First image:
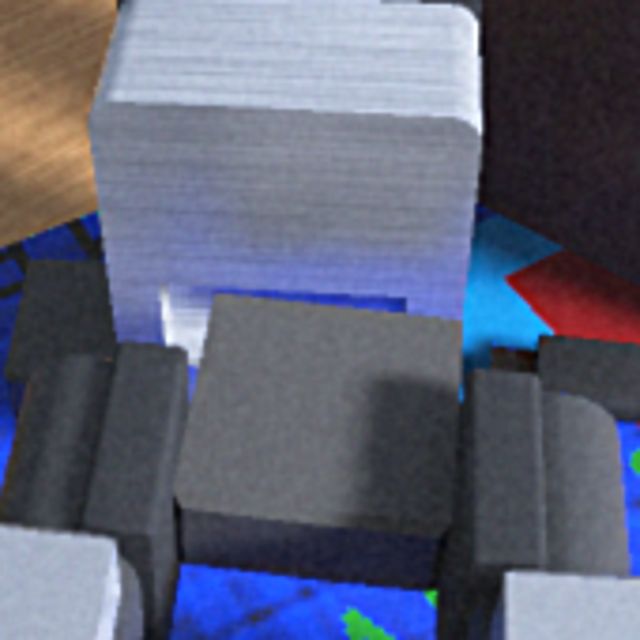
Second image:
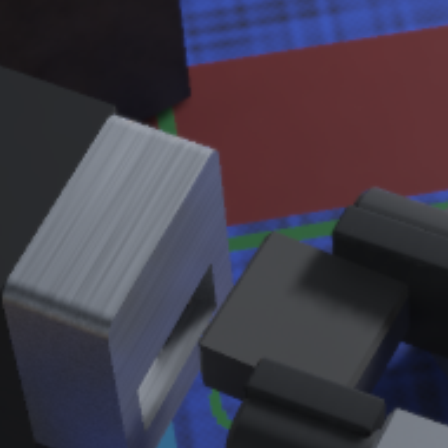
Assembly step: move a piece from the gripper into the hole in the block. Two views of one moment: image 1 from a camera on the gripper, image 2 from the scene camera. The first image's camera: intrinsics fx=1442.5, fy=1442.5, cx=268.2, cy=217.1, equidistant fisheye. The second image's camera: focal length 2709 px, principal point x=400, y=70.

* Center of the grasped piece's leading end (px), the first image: x=336, y=337
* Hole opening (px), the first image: x=283, y=332
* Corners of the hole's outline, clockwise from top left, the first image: x=159, y=284, x=407, y=297, x=401, y=377, x=167, y=364
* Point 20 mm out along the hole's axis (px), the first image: x=266, y=486
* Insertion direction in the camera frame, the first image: [0.09, -0.70, 0.71]
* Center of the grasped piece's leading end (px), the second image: x=233, y=305
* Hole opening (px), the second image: x=178, y=347
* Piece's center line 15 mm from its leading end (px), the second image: x=319, y=340
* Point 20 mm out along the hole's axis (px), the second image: x=293, y=389
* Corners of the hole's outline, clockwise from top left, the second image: x=211, y=261, x=216, y=306, x=145, y=433, x=137, y=390
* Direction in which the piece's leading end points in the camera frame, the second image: [-0.90, -0.34, 0.28]
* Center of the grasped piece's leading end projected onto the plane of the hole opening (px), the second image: x=191, y=289
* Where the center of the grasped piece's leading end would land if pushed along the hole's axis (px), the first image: x=340, y=283

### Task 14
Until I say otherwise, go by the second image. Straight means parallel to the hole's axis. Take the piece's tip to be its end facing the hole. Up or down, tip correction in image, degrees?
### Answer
Down 2°

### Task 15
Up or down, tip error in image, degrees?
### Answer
Up 2°

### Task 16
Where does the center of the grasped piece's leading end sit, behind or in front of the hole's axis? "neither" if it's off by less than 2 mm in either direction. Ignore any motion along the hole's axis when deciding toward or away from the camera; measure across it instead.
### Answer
In front

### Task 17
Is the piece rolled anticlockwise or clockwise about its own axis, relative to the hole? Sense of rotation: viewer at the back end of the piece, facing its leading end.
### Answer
Clockwise

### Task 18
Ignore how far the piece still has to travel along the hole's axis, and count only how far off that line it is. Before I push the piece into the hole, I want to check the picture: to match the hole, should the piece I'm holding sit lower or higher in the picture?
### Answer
lower

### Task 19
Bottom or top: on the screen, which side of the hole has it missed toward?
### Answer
top
